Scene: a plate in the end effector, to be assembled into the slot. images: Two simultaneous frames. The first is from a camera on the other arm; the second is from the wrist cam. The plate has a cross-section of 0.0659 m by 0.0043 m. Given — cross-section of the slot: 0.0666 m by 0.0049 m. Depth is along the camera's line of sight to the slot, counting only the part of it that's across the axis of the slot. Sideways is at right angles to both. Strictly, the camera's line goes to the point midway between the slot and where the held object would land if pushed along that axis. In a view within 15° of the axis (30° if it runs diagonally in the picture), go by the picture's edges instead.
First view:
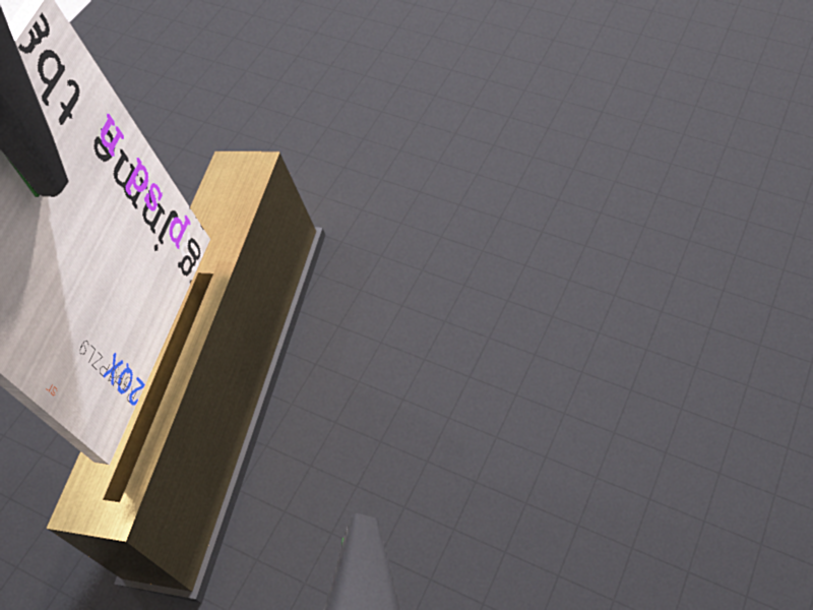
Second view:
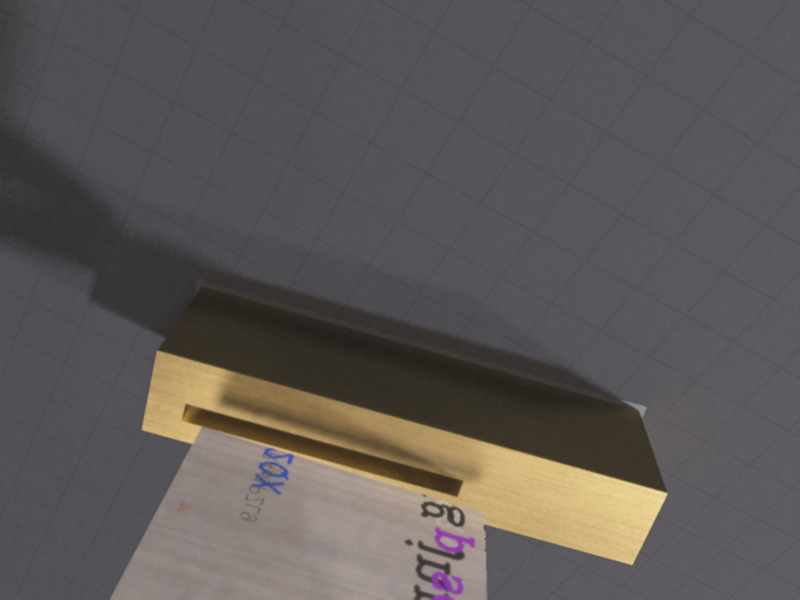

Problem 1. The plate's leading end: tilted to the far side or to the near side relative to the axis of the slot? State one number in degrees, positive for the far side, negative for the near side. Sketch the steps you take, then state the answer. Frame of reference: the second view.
If it were straight, the plate would be seen about 35° from end-on
It's seen about 35° from end-on
Its back end leans 35 - 35 = 0°
Final answer: 0
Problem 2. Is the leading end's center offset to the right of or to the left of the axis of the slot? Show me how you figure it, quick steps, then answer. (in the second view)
Leading end at (342,477), slot at (323,450)
Gap along the axis ≈ 7.9 mm
Pushed straight in, it lands at (346,457)
Its miss has a component of 24.2 px right
Scale that way ≈ 4.32 px/mm
Offset = 24.2 / 4.32 = 5.6 mm
Final answer: Right
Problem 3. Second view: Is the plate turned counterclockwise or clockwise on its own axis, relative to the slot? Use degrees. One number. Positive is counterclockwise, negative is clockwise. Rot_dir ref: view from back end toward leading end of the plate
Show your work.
Across its leading end, its midline runs from (200,433) to (481,520)
Matched to the slot, that would run from (199,437) to (483,516)
So it's rolled about 2° clockwise
Final answer: -2
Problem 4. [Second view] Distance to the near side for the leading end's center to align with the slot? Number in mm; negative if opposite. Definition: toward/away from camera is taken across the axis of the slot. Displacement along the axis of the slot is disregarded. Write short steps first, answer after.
The second view: leading end at (342,477), slot at (323,450)
The first view: leading end at (156,343), slot at (162,378)
Let g be the gap along the axis, d the offset away from the second view's camera, and s the offset to the right in the second view
s ≈ 5.6 mm
In the second view it looks 4.6 mm out along the axis: 0.56 g + 0.83 d - 0.02 s = 4.6
In the first view it looks 7.6 mm out along the axis: 0.66 g - 0.59 d + 0.47 s = 7.6
Solving: g = 7.9 mm, d = 0.4 mm
Final answer: +0.4
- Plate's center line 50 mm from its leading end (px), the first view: (46,214)
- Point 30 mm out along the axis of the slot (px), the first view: (104,312)
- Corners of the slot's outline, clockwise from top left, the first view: (198,272), (213,273), (120,502), (102,500)
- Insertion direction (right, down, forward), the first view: [0.22, 0.56, 0.80]
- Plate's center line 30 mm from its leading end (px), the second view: (321,565)
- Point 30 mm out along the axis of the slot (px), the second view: (301,533)
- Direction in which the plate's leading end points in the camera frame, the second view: [0.07, -0.38, 0.92]
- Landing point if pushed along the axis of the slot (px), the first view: (170,359)
